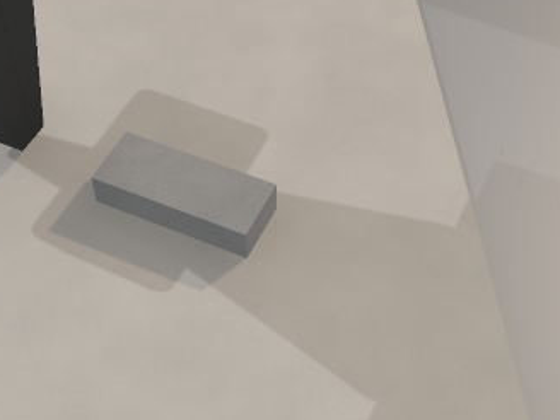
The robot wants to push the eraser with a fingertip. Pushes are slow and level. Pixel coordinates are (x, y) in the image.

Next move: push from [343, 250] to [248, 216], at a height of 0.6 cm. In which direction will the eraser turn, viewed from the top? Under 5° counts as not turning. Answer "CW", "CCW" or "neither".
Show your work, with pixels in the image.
In the image, it goes mostly left.
The center of mass is at [184, 193].
The push's line passes through the center of mass.
Pushing left, through the center of mass, slides it with almost no turn.
Answer: neither
